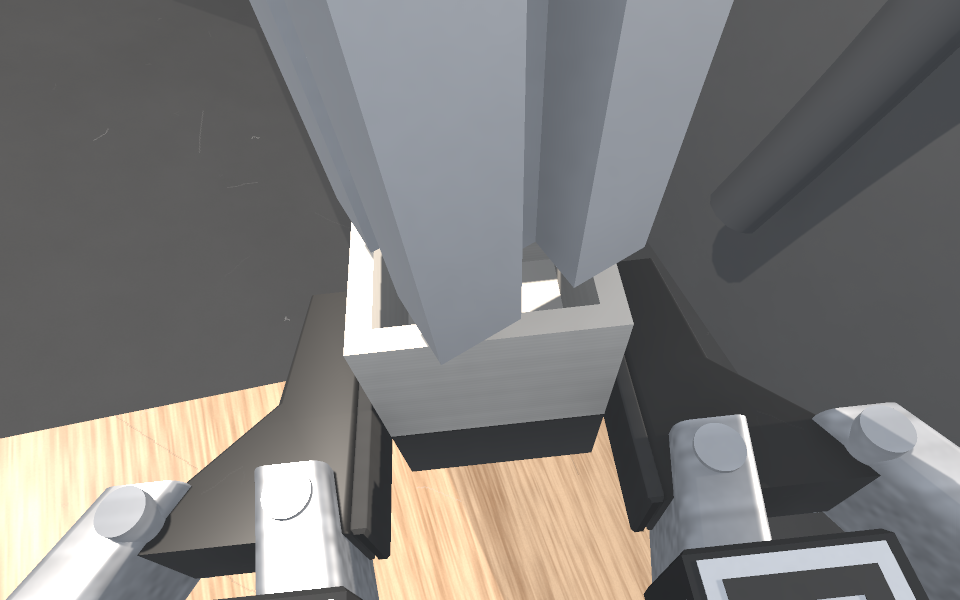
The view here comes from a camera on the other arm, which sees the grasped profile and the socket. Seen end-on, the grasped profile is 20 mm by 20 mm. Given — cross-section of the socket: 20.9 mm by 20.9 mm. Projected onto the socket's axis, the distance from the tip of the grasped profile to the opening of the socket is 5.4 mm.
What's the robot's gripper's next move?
Tilt the grasped profile's rear end 4° away from the camera, pivoting on its tip. Turn it 26° clockwise, as seen from its rear end. Shift the grasped profile 0.8 mm left and 3.8 mm away from the camera. Then slide it straight in.
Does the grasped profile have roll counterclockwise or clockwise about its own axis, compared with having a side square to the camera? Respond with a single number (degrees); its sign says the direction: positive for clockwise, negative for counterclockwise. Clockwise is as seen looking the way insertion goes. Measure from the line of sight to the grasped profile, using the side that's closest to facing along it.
-28
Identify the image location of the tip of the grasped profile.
[483, 221]
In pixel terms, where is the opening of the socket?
[476, 229]
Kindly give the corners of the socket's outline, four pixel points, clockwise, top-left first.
[376, 169], [561, 149], [600, 304], [371, 329]
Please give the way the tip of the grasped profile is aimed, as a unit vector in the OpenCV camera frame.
[0.06, 0.49, 0.87]
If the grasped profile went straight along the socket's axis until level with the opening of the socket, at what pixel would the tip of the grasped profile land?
[486, 258]
